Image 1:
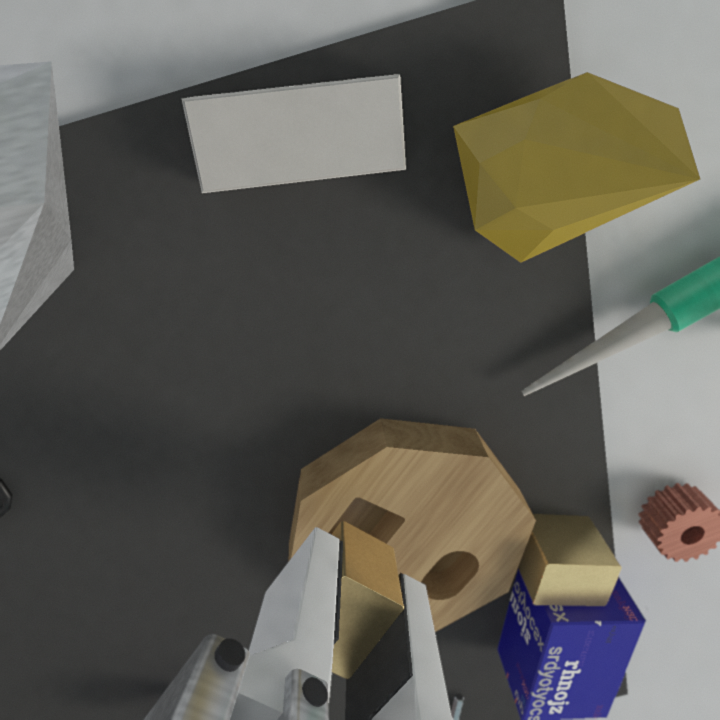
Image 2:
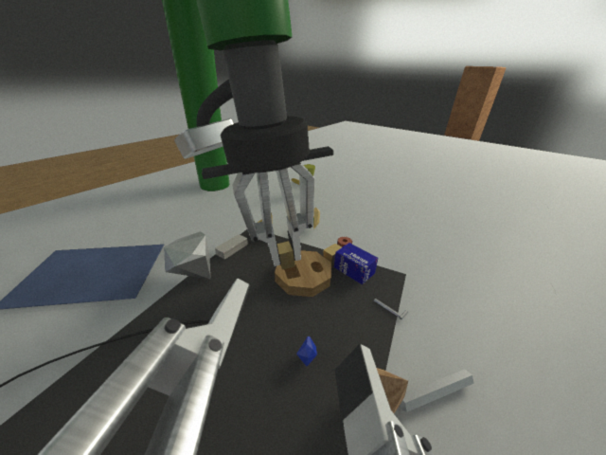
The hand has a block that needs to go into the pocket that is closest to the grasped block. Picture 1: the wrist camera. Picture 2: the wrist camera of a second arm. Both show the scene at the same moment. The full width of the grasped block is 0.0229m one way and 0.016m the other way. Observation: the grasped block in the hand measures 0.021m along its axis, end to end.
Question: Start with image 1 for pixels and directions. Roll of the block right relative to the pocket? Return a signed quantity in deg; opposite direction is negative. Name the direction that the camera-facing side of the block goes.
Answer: 1
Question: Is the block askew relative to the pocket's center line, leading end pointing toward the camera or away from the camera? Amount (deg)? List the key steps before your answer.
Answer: If it were straight, the block would be seen about 46° from end-on
It's seen about 36° from end-on
Its tail end leans 46 - 36 = 10° toward the camera, so its leading end points away from the camera
Answer: away, 10°
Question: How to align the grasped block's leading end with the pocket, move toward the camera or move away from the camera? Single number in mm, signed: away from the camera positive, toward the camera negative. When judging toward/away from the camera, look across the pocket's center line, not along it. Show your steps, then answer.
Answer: Image 1: leading end at (344, 567), pocket at (358, 537)
Image 2: leading end at (286, 262), pocket at (291, 271)
Let g be the gap along the axis, d the offset away from image 1's camera, and s the offset to the right in image 1
s ≈ -4.7 mm
In image 1 it looks 7.0 mm out along the axis: 0.68 g + 0.73 d + 0.01 s = 7.0
In image 2 it looks 10.1 mm out along the axis: 0.75 g - 0.42 d + 0.52 s = 10.1
Solving: g = 14.5 mm, d = -3.9 mm
Answer: 3.9
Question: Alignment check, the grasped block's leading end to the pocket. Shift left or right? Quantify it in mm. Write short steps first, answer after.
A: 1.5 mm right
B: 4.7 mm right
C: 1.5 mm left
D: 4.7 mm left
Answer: Leading end at (344, 567), pocket at (358, 537)
Gap along the axis ≈ 14.6 mm
Pushed straight in, it lands at (341, 528)
Its miss has a component of 16.8 px left
Scale that way ≈ 3.6 px/mm
Offset = 16.8 / 3.6 = 4.7 mm
Answer: B
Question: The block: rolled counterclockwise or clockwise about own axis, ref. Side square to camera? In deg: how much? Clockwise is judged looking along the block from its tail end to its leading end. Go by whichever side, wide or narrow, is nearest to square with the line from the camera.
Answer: clockwise, 34°
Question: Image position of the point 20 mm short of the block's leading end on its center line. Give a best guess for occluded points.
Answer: (346, 625)
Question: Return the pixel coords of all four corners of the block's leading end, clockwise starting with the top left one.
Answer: (341, 519), (395, 548), (346, 613), (293, 587)
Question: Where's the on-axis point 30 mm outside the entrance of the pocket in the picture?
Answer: (369, 627)
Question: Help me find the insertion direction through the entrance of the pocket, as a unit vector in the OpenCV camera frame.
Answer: [-0.09, -0.43, 0.90]
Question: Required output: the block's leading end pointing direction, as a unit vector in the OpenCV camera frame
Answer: [-0.05, -0.29, 0.96]
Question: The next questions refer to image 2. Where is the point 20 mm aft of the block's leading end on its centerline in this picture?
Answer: (284, 248)
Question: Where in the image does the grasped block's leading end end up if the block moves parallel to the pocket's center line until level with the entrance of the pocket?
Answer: (287, 272)
